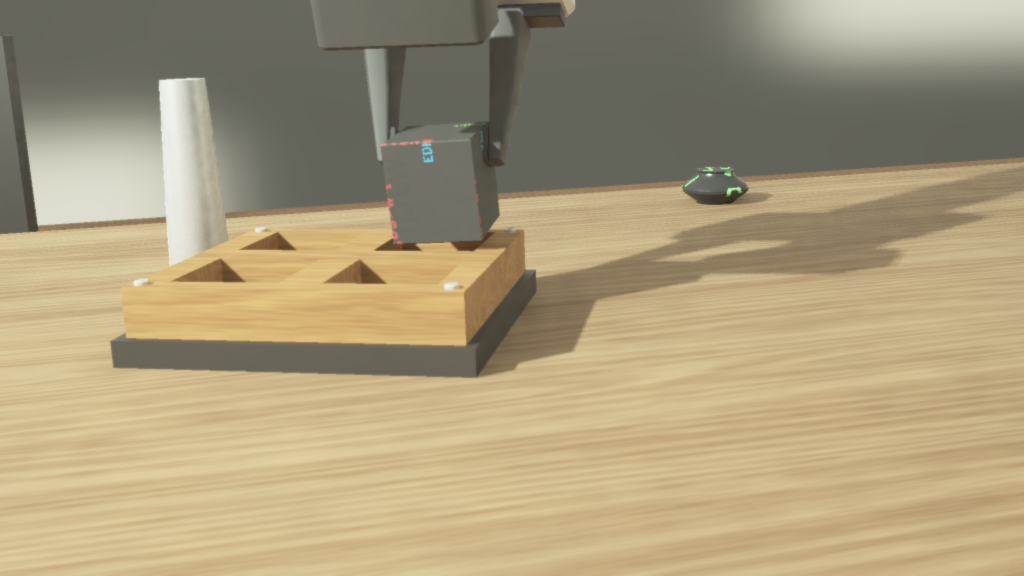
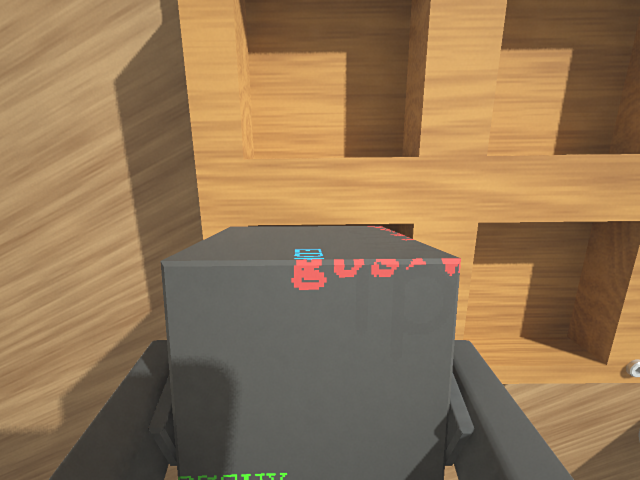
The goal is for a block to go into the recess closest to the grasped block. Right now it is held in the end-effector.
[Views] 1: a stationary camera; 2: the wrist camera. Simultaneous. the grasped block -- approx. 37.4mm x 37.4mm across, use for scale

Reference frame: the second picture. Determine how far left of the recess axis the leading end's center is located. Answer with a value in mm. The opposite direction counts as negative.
+6.5
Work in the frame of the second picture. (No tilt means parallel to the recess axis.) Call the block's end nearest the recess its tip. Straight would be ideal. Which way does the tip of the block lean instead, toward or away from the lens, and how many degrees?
Away from the lens, 6°
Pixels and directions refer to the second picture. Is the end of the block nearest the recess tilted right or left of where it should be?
left
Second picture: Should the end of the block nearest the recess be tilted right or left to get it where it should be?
right
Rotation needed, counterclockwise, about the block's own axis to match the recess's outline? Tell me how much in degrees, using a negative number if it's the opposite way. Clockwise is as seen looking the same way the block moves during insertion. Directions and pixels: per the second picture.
+1
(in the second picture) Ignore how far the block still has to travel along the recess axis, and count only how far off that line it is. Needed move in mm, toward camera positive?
-3.6 mm
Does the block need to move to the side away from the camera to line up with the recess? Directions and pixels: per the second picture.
Yes
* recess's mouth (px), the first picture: x=436, y=241
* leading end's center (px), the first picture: x=448, y=230
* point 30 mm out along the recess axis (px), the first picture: x=432, y=171
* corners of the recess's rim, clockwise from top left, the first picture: x=372, y=250, x=401, y=231, x=495, y=232, x=474, y=251
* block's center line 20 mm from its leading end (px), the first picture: x=443, y=184
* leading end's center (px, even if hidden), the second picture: x=306, y=297
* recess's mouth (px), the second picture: x=330, y=300
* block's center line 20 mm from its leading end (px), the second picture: x=308, y=329
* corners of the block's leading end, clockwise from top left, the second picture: x=233, y=228, x=377, y=228, x=373, y=360, x=238, y=363
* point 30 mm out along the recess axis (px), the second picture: x=338, y=368
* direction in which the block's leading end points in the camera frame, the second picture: [-0.04, -0.17, 0.99]
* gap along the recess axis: 5.3 mm
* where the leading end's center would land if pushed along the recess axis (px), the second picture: x=306, y=289
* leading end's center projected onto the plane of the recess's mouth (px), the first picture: x=449, y=242
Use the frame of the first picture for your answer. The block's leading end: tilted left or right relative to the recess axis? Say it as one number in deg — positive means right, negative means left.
+4
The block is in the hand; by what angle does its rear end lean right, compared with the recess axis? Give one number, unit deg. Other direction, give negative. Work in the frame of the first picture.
-4
